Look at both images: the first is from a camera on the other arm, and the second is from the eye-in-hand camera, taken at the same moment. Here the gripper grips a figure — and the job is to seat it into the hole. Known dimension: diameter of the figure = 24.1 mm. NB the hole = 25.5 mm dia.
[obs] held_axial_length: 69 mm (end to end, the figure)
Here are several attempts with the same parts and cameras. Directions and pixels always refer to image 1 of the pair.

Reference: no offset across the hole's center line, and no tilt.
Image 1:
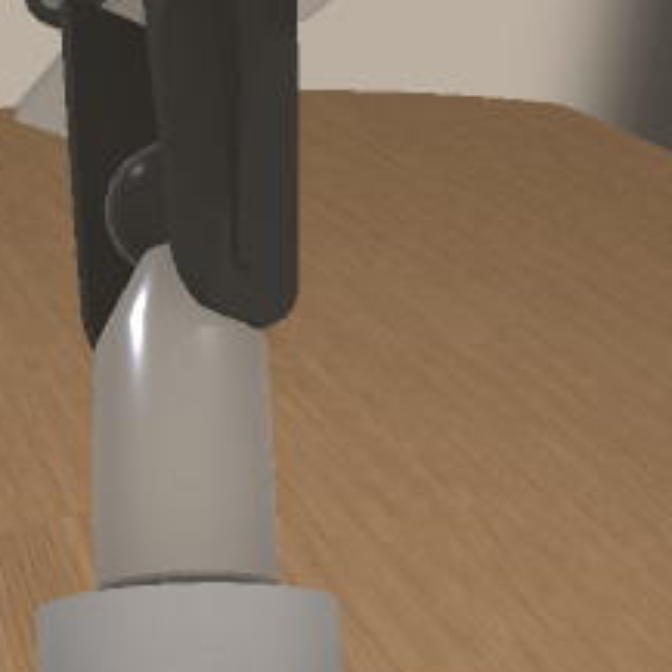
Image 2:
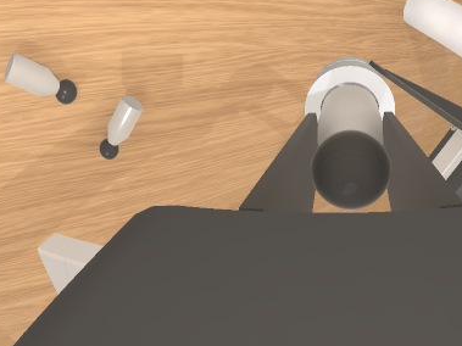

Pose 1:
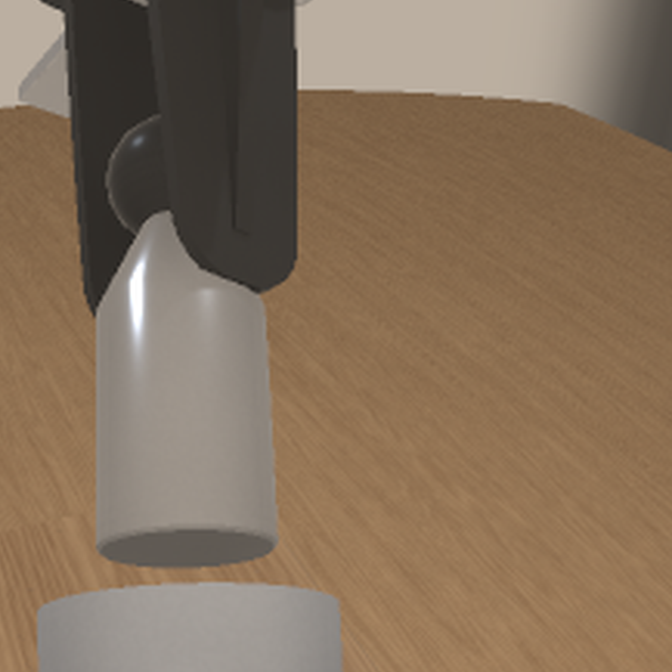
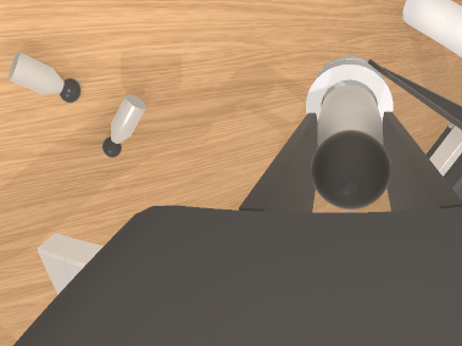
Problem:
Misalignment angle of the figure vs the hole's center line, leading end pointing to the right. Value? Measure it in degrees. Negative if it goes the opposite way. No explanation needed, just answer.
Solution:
0
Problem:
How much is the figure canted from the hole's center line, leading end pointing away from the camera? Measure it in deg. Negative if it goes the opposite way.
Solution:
0
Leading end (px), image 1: (187, 550)
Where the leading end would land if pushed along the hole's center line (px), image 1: (188, 611)

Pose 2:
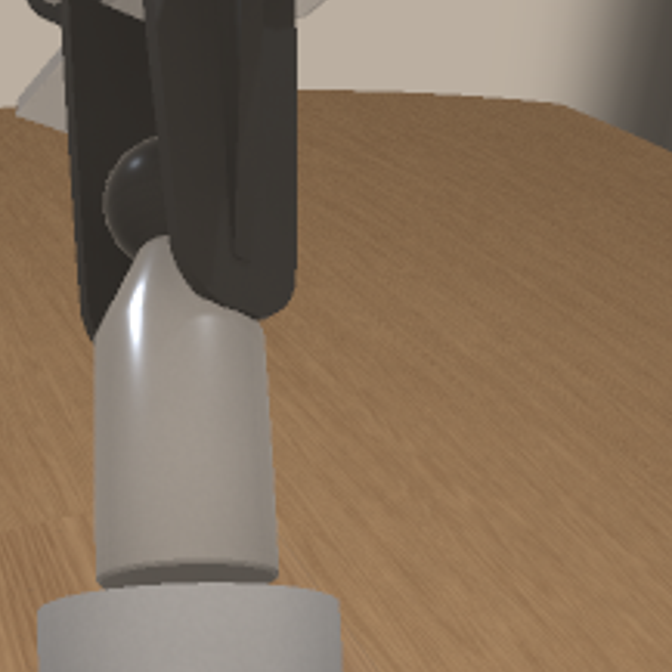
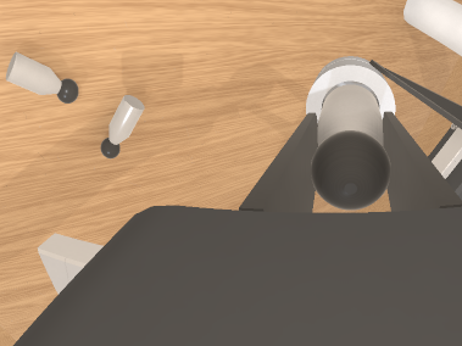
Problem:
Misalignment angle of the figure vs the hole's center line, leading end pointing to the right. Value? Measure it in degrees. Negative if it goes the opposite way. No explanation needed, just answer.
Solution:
0
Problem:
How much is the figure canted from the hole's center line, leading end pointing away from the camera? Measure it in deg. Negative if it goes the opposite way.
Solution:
0
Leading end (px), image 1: (187, 582)
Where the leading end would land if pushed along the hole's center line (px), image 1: (188, 611)

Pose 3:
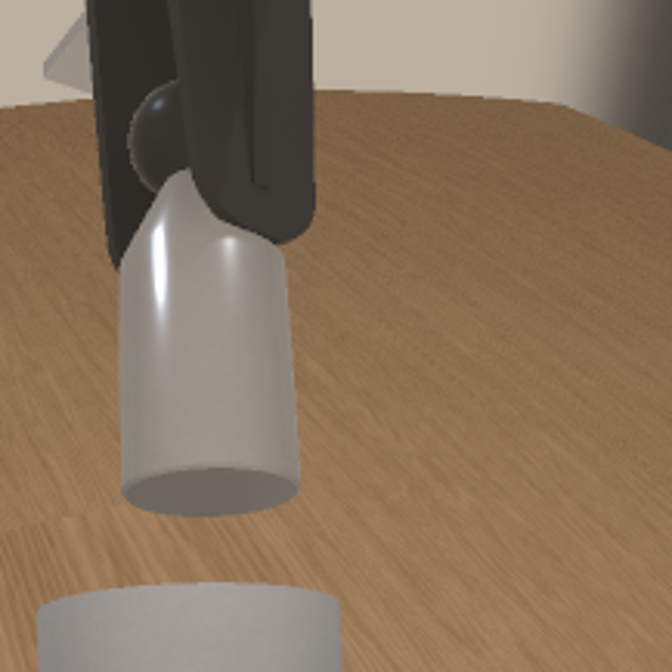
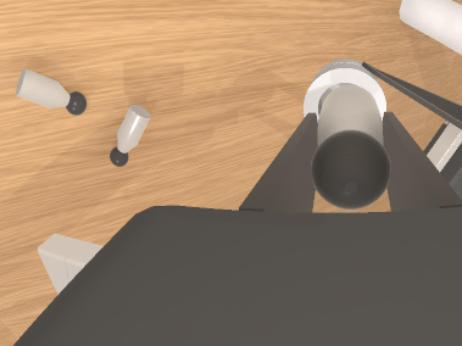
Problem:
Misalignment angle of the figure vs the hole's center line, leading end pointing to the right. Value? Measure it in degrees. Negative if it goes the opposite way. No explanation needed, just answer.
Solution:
0
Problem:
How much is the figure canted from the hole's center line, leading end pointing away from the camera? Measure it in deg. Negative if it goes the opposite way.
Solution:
0
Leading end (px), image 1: (210, 494)
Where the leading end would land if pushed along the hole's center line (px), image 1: (215, 609)

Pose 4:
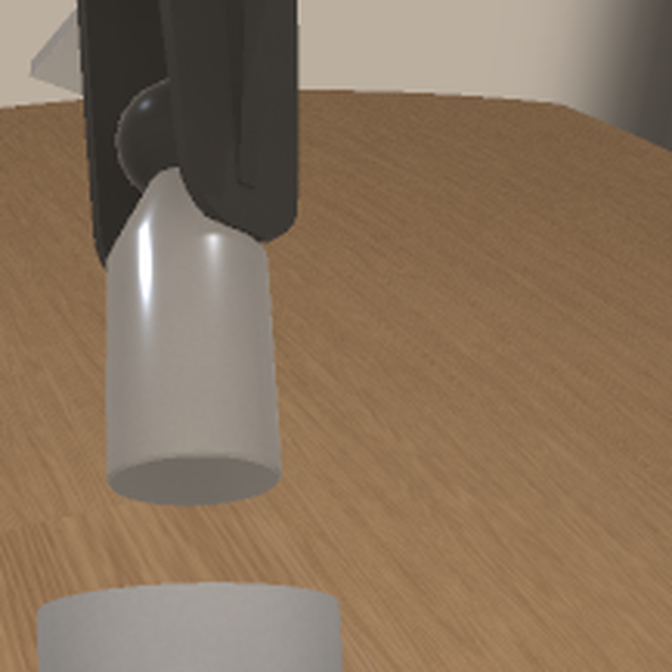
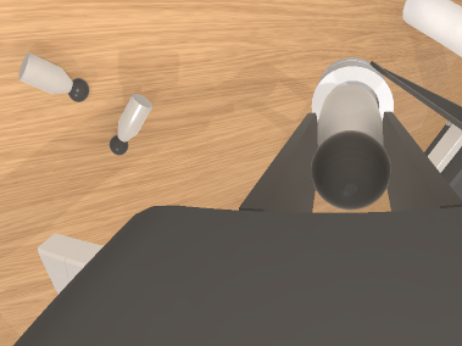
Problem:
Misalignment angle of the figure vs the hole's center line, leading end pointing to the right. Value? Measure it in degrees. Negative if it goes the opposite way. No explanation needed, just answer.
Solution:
0
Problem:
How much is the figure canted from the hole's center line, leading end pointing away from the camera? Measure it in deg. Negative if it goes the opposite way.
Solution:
0
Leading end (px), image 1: (194, 483)
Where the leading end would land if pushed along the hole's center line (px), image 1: (198, 613)
